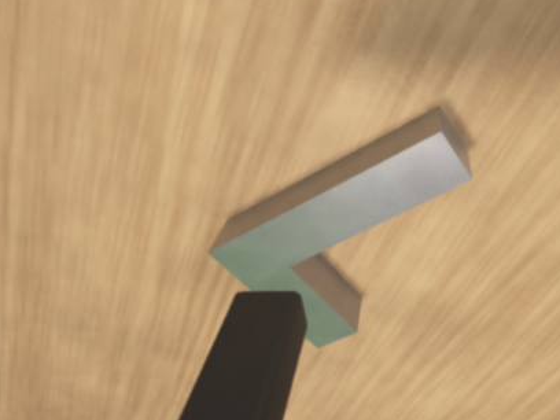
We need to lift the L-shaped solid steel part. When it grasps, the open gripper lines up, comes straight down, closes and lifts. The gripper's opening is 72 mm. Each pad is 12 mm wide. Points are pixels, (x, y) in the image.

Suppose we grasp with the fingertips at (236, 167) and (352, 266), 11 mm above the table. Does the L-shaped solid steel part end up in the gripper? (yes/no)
yes
